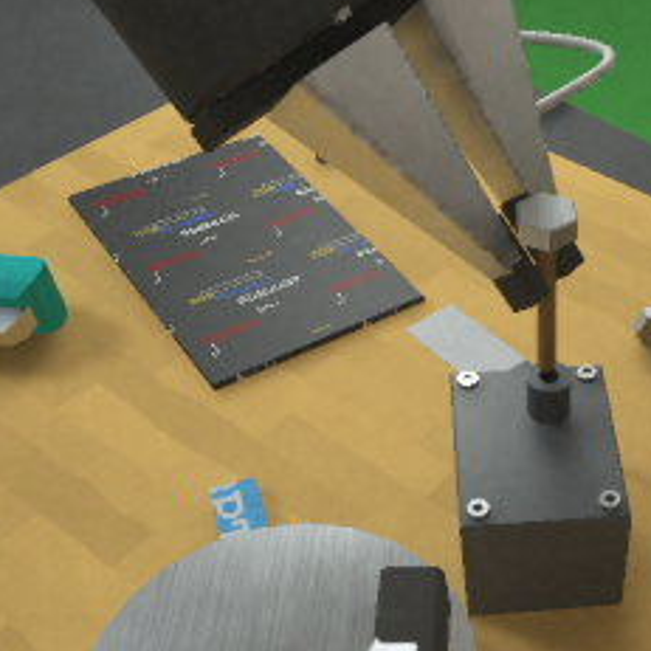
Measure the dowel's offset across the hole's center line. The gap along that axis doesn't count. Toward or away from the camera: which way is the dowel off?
Away from the camera
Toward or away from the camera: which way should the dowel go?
Toward the camera
